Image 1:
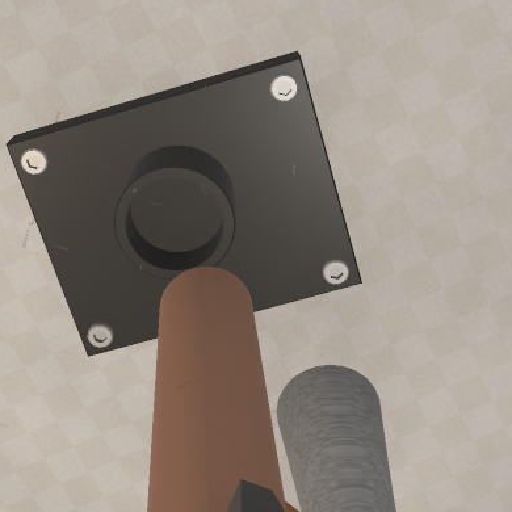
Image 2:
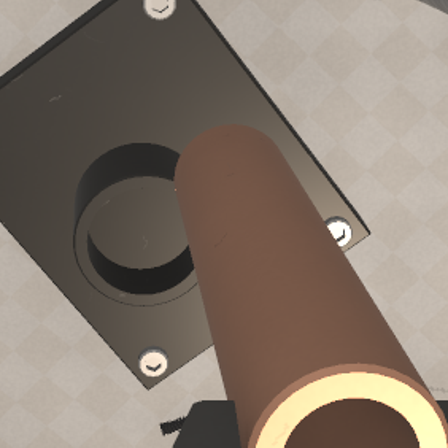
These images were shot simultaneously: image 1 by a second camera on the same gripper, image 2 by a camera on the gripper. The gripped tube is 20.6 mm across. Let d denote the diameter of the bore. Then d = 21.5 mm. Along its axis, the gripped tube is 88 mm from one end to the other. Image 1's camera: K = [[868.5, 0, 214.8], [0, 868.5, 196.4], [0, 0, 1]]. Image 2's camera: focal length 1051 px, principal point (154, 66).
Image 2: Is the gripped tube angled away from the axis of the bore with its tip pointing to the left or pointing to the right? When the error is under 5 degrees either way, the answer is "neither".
neither

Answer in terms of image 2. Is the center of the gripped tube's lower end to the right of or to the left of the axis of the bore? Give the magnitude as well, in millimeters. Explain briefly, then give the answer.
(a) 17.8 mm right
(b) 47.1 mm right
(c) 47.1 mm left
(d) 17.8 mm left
Tip at (230, 179), bore at (145, 242)
Gap along the axis ≈ 2.5 mm
Pushed straight in, it lands at (229, 174)
Its miss has a component of 97.1 px to the right
Scale that way ≈ 5.44 px/mm
Offset = 97.1 / 5.44 = 17.8 mm
=> a

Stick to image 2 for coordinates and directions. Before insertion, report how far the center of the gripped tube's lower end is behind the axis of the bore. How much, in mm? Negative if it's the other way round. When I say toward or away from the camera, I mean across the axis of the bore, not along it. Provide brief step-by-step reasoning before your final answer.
Image 2: tip at (230, 179), bore at (145, 242)
Image 1: tip at (206, 309), bore at (174, 224)
Let g be the gap along the axis, d the offset away from image 2's camera, and s the offset to the right in image 2
s ≈ 17.8 mm
In image 2 it looks -9.1 mm out along the axis: 0.42 g + 0.9 d - 0.1 s = -9.1
In image 1 it looks 10.1 mm across the axis (right is positive): -1.0 d + 0.04 s = 10.1
Solving: g = 2.7 mm, d = -9.4 mm
=> -9.4

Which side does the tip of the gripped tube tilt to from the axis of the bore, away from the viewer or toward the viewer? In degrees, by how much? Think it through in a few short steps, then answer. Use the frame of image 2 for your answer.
Tip at (230, 179)
50 mm back along its center line: (280, 296)
If it were straight, that would be at (279, 314)
The difference has a component of 16.3 px toward the viewer
At about 6.7 px/mm, that's 16.3 / 6.7 = 2.4 mm
Its back end leans asin(2.4 / 50) = 3° that way, so its tip points away from the viewer
=> Away, 3 degrees
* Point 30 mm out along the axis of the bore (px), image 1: (165, 279)
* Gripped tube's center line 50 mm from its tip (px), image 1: (213, 442)
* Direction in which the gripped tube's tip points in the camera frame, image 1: [-0.03, -0.33, 0.95]
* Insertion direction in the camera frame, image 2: [-0.06, -0.26, 0.96]
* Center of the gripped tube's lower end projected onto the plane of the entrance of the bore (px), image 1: (206, 304)

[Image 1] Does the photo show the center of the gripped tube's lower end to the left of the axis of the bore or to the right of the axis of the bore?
Right

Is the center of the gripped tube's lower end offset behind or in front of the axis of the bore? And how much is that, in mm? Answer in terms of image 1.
Behind, 18.1 mm

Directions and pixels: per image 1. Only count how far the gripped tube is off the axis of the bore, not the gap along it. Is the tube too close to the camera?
No.
